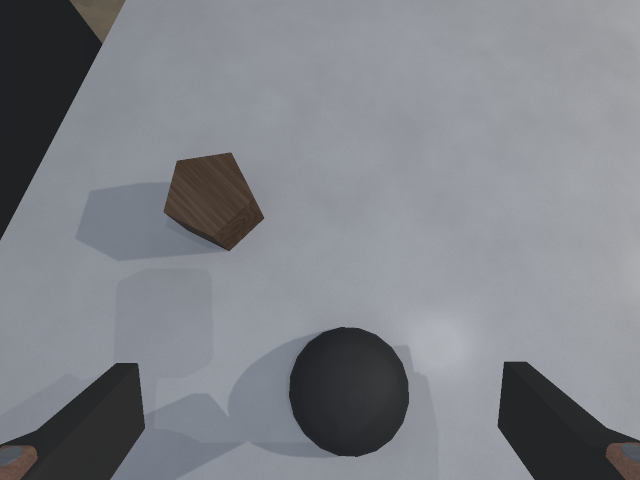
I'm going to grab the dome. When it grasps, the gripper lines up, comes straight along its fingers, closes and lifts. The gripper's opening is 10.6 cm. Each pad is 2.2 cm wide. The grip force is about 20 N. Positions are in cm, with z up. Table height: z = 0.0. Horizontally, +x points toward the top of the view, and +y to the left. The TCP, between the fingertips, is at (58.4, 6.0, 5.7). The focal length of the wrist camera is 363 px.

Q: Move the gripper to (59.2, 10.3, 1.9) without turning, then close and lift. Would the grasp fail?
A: Yes.

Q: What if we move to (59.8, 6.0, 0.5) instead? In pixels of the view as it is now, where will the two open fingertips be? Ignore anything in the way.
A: (202, 340) and (439, 339)

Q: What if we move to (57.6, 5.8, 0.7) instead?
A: (202, 395) and (451, 394)

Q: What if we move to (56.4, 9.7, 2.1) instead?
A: (83, 434) and (362, 433)

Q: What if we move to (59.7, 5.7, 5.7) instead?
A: (156, 349) and (504, 347)
